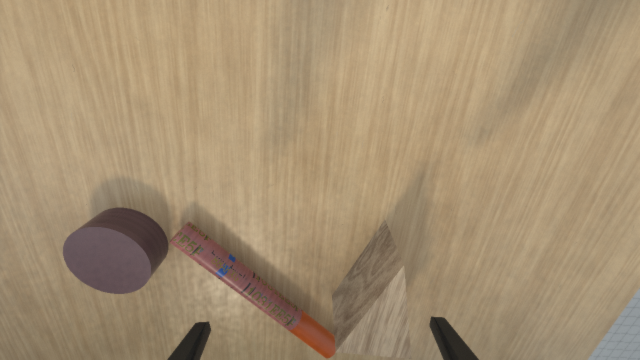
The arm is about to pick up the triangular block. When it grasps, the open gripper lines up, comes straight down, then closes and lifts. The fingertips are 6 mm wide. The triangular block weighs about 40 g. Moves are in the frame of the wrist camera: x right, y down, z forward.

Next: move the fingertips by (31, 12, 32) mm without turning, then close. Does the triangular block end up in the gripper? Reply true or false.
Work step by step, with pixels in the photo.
Open fingertips: (287, 318) and (462, 314)
Their height above the table: 40 mm
Way in: clear.
The fingers overlap it by 3 mm from their tips.
Width at the pads: 27 mm
Once gripped, the pads press on it about 20° from head-on.
Weight: about 40 g
Center of mass: (375, 298), 6 mm horizontally from the middle of where it's gripped
The pads can hold that.
Answer: true

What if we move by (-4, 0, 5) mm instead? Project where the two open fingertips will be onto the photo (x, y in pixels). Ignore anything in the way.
(205, 319) and (415, 315)

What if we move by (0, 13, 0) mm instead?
(210, 354) and (429, 349)

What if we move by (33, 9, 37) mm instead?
(292, 307) and (461, 304)
